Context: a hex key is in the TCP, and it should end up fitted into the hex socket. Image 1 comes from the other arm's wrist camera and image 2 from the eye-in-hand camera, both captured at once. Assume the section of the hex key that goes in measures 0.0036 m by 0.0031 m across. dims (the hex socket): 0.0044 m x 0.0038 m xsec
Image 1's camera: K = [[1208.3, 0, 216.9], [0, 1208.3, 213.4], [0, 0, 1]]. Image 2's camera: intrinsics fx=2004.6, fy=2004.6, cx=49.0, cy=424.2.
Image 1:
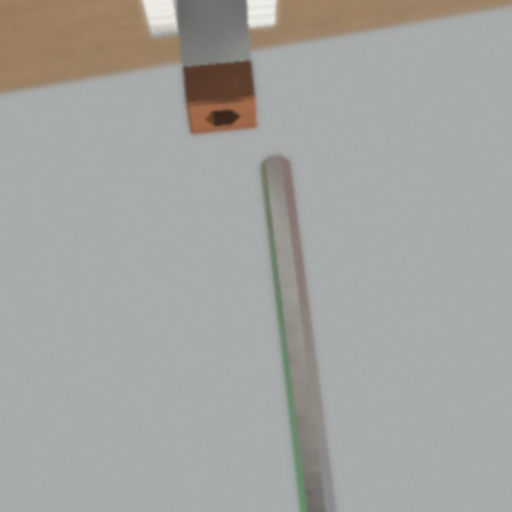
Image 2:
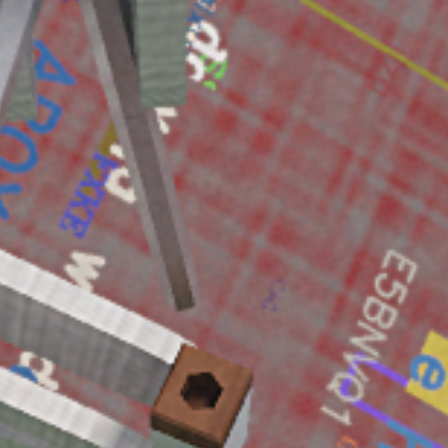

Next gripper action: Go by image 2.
Tilt the hex key's rear end 6° to the right and 3° nearer to the camera, pivoting on its tip. Turn it 9° clockwise, as seen from its rear end. Shift the hex key 2.0 mm to the right and 6.8 mm nearer to the camera. Then slide it straight in.
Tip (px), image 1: [274, 161]
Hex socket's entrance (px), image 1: [222, 117]
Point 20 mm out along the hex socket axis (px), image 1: [237, 272]
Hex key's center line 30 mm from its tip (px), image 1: [305, 408]
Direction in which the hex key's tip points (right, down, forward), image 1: [-0.08, -0.85, 0.52]
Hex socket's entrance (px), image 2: [201, 391]
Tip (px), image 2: [182, 296]
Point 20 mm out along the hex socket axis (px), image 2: [203, 323]
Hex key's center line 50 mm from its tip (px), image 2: [111, 28]
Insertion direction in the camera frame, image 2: [0.06, 0.29, 0.95]
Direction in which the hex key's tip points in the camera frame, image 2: [0.17, 0.34, 0.93]
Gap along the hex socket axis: 8.8 mm
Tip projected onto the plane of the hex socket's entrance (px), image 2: [182, 327]
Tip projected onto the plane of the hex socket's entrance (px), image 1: [267, 94]
